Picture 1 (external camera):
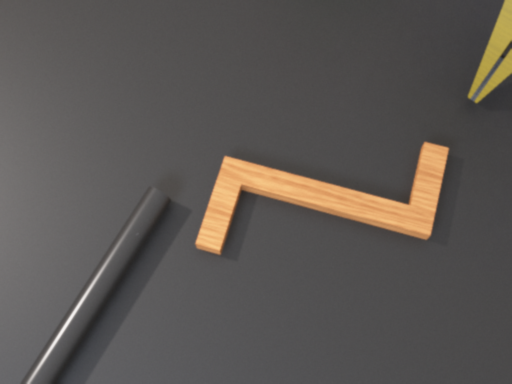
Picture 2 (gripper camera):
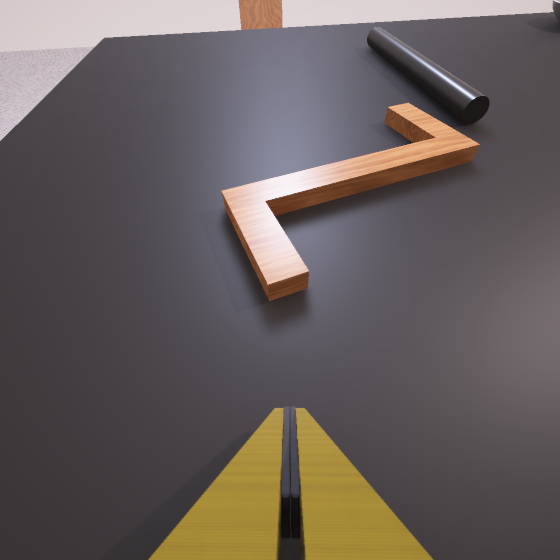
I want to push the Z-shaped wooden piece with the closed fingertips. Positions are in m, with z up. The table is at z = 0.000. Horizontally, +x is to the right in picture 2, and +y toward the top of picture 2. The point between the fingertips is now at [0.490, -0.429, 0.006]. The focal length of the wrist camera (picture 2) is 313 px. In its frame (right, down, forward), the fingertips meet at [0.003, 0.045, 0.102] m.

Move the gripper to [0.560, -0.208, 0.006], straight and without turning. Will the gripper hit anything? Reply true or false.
true

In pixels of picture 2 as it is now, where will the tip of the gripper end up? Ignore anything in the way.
[374, 118]

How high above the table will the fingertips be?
0.006 m

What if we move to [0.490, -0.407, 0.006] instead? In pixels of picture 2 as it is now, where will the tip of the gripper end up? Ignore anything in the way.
[288, 358]
